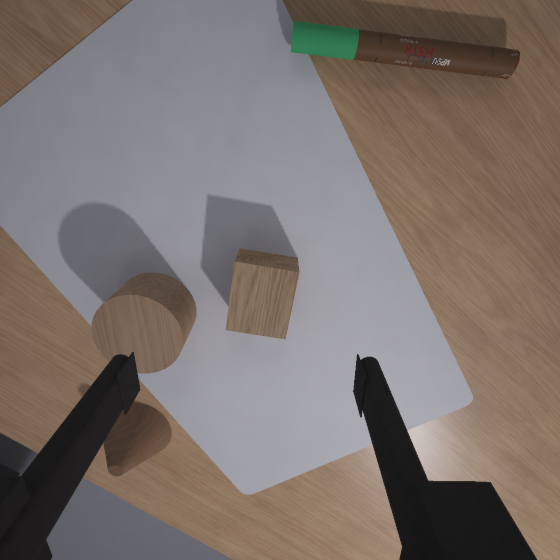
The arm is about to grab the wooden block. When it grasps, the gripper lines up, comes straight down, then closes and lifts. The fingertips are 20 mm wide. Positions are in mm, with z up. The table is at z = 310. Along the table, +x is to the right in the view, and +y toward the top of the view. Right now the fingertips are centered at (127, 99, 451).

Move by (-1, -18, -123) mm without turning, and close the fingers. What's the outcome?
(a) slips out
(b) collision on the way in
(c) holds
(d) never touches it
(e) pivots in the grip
c

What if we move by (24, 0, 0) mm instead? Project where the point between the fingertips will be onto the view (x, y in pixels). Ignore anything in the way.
(301, 372)

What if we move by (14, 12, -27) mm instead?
(279, 318)

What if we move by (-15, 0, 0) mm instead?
(210, 371)

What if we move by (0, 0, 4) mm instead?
(246, 377)
